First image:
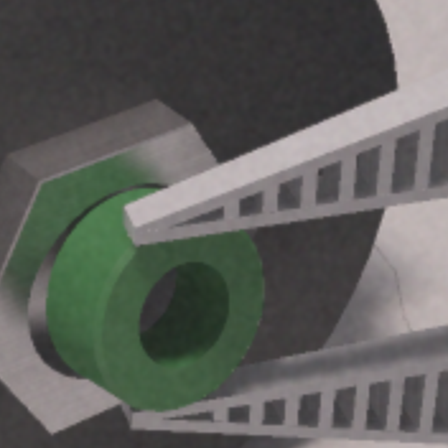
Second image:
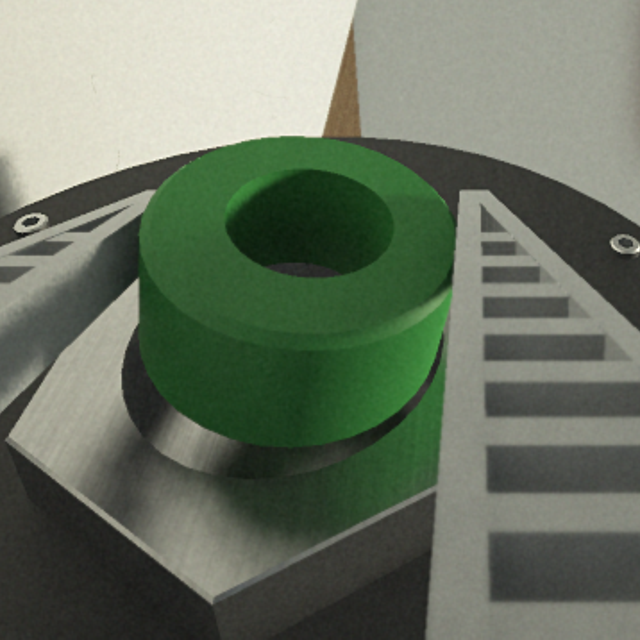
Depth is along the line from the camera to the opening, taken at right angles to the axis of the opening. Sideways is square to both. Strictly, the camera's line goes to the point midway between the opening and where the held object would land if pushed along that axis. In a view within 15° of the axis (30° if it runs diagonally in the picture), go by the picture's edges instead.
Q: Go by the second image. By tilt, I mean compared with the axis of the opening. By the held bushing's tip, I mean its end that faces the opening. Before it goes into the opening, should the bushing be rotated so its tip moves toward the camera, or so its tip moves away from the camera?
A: It should be rotated so its tip moves toward the camera.

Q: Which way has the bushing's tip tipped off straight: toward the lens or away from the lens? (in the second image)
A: Away from the lens, by 3.2°.

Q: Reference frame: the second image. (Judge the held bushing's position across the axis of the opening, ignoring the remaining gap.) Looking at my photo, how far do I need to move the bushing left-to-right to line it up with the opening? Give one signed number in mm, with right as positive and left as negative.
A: -1.1 mm

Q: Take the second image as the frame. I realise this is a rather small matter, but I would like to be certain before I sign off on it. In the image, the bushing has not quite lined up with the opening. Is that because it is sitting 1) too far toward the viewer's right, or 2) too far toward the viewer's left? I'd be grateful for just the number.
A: 1

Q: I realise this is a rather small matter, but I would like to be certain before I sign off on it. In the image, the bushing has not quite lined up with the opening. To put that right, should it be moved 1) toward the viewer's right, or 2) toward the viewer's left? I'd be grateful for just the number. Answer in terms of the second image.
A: 2

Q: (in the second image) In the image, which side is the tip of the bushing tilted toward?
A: Left
